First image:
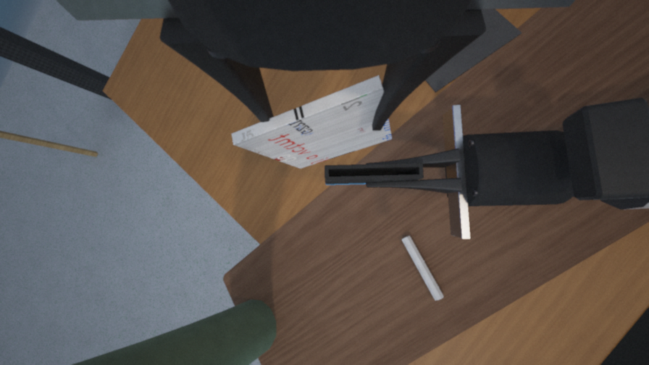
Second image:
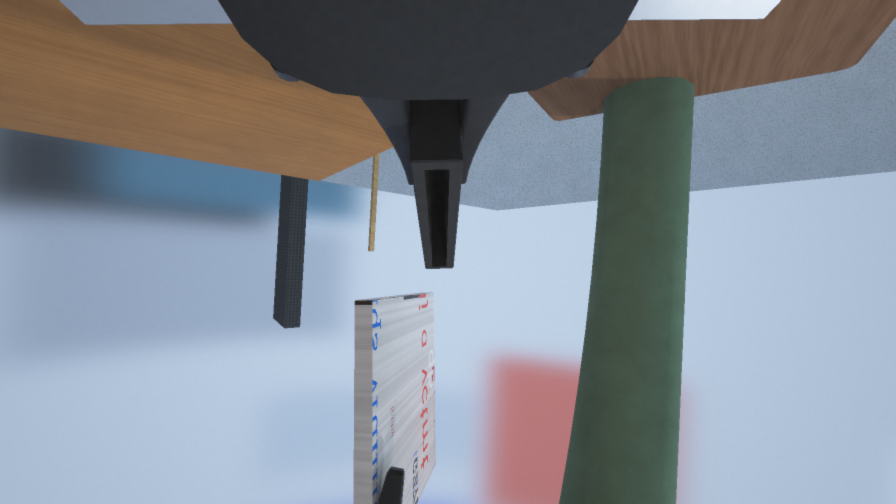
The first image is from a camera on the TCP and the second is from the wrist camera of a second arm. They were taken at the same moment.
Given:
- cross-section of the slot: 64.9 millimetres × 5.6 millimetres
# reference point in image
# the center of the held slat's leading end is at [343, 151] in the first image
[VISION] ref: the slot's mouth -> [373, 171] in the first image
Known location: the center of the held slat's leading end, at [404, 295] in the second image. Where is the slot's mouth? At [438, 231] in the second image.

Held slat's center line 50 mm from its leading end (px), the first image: [318, 129]
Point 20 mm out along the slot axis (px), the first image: [379, 167]
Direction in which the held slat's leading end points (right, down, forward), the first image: [0.30, 0.09, 0.95]
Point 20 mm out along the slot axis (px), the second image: [440, 295]
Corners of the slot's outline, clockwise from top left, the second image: [424, 169], [449, 169], [446, 266], [432, 266]
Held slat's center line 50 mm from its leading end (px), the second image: [405, 443]
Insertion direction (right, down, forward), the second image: [-0.03, -0.93, 0.37]
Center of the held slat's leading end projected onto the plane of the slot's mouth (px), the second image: [404, 258]
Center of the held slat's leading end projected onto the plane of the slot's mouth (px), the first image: [341, 155]

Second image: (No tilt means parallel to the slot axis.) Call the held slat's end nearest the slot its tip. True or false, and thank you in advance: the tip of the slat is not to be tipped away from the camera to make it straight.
False

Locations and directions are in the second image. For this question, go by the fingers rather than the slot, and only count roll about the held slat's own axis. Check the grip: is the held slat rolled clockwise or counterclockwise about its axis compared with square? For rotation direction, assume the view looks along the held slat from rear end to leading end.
Counterclockwise

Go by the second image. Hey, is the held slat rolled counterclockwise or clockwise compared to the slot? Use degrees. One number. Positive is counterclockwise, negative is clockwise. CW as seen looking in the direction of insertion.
13

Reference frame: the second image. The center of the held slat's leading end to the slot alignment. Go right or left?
Right

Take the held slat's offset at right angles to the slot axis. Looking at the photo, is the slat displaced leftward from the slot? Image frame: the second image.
Yes

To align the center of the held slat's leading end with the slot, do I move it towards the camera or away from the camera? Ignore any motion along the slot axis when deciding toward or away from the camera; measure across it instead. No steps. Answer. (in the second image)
Towards

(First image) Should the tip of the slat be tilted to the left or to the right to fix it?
The tip should be tilted to the left.

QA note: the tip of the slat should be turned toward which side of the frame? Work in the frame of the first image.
Left

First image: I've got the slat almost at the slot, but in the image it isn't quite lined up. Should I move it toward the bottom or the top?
bottom

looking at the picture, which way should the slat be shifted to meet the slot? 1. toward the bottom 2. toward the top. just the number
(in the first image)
1
